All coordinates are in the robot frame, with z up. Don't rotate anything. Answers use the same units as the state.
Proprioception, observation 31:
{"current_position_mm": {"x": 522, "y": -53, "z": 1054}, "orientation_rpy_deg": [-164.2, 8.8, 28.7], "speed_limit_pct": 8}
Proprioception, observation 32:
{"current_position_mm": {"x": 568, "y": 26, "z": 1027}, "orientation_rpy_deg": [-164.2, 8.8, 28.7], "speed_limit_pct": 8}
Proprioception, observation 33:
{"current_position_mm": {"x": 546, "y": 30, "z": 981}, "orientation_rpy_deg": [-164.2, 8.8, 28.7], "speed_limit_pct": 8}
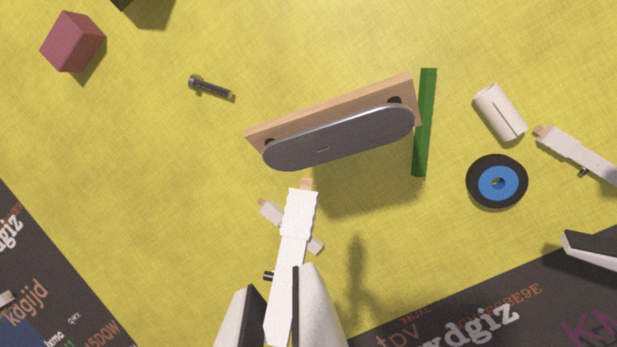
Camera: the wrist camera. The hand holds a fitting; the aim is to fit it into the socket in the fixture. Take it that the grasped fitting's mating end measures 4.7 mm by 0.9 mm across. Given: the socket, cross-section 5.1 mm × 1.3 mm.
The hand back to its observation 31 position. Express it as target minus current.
{"x": -24, "y": -83, "z": 73}

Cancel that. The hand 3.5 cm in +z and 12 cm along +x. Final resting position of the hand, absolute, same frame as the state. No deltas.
{"x": 666, "y": 30, "z": 1016}
